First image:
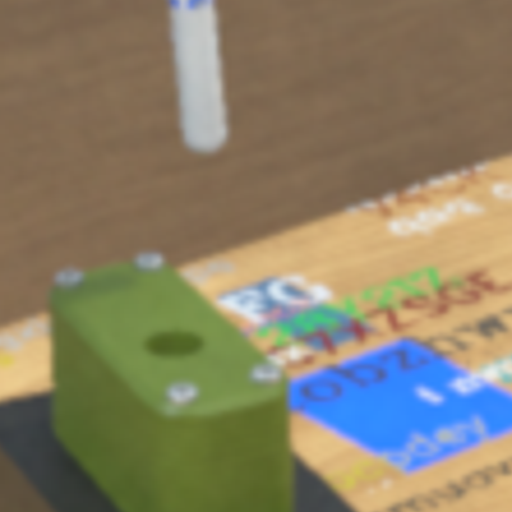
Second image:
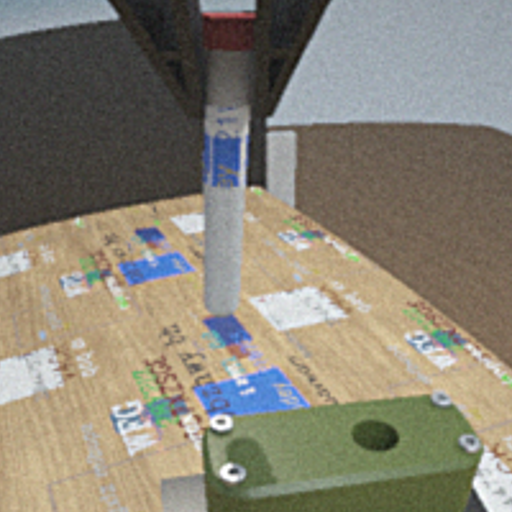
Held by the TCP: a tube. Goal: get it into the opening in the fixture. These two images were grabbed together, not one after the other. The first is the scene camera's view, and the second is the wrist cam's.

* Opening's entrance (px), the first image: (174, 344)
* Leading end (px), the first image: (206, 151)
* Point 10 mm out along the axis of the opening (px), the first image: (172, 296)
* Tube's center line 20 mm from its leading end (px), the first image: (197, 60)
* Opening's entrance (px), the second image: (375, 435)
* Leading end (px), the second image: (221, 314)
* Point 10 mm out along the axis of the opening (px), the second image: (381, 401)
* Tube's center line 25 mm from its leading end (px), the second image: (223, 215)
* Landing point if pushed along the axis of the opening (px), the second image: (224, 395)
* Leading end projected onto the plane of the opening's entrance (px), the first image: (210, 259)
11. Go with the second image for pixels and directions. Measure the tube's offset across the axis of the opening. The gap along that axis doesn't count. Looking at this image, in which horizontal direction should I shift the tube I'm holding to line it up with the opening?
To the right.
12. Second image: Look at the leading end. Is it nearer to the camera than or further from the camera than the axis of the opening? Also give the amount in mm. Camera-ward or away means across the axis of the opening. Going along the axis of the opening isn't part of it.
12.1 mm further
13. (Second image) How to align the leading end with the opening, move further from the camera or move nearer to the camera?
Nearer
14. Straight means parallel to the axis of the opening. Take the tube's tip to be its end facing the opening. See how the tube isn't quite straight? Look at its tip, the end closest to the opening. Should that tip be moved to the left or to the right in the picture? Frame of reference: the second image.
Right
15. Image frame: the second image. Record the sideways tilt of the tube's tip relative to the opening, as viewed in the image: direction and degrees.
Left, 4°
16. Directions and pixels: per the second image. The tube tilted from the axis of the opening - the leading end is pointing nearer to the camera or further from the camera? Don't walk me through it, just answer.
Further
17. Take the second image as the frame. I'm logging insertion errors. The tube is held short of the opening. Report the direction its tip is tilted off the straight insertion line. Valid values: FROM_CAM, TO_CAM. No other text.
FROM_CAM
